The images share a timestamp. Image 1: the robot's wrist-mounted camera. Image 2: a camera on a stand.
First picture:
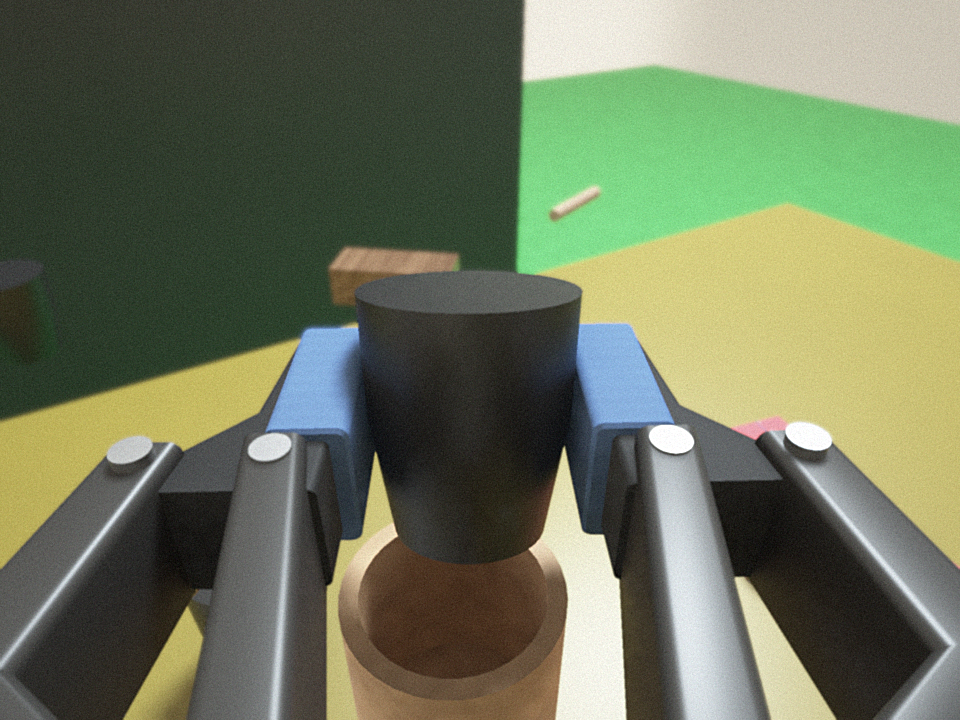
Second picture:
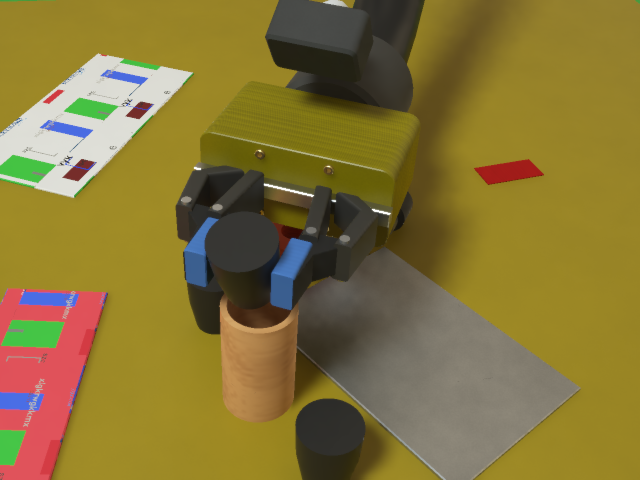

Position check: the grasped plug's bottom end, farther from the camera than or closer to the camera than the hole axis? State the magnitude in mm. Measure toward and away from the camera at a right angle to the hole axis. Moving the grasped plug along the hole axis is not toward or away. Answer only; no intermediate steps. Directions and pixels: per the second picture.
closer, 2 mm

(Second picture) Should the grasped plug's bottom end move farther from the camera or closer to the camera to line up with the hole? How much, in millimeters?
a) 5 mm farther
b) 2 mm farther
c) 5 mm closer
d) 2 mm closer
b

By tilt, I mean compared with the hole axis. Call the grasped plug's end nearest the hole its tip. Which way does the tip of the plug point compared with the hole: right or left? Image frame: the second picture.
Right

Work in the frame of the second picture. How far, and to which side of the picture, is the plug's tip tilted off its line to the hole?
6° to the right

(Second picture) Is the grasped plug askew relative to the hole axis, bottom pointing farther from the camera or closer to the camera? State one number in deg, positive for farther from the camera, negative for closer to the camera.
15
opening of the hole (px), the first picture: (453, 589)
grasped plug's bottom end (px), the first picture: (469, 520)
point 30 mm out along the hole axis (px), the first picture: (447, 441)
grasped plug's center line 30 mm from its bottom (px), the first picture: (468, 326)
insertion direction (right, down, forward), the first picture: [0.01, 0.84, 0.54]
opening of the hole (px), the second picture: (259, 305)
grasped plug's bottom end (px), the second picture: (251, 287)
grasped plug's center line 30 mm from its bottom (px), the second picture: (243, 248)
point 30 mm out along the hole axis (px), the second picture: (259, 254)
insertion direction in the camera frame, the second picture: [-0.06, 0.77, 0.63]
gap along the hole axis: 12 mm
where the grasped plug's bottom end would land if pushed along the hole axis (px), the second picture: (251, 307)
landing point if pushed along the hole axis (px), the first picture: (470, 574)
